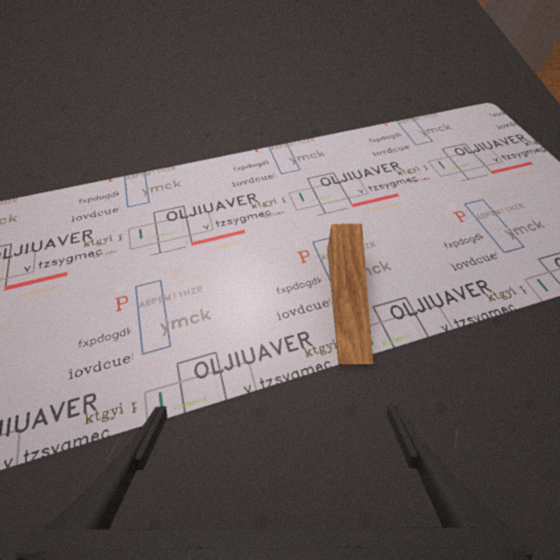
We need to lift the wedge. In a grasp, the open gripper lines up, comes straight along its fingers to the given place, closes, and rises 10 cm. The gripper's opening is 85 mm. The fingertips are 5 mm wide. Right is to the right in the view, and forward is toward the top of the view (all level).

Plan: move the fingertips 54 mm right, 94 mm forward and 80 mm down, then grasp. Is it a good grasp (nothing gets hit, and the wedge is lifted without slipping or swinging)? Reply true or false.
false

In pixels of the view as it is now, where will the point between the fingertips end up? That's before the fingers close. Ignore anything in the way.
(353, 299)

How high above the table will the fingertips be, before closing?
16 mm
